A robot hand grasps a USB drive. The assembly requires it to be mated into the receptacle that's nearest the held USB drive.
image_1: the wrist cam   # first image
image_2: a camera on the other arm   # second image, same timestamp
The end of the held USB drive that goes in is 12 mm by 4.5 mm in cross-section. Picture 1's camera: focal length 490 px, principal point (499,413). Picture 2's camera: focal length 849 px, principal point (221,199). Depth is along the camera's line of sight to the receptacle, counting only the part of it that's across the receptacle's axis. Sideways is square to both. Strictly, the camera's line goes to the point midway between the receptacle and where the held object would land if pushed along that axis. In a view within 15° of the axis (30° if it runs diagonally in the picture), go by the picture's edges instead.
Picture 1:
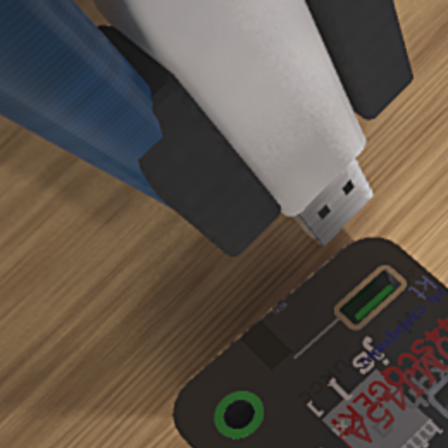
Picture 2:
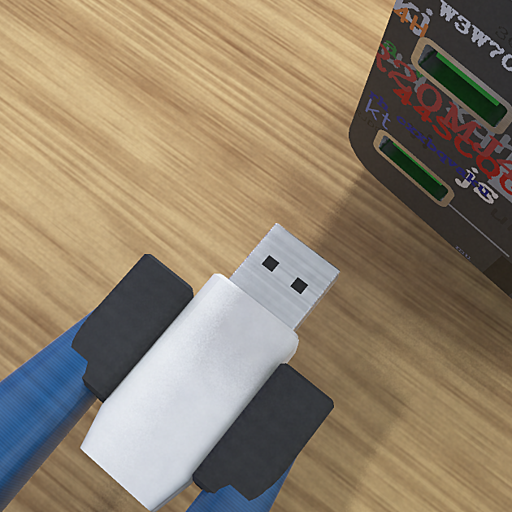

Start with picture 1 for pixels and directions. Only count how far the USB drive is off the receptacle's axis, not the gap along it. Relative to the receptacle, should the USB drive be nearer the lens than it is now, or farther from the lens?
Nearer

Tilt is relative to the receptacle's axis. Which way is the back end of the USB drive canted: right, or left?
It's canted left.

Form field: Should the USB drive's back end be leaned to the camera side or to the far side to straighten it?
The back end should be leaned 2° to the far side.

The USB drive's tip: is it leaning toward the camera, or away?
away

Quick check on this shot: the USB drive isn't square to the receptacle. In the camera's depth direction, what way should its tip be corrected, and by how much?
Toward the camera, 2°
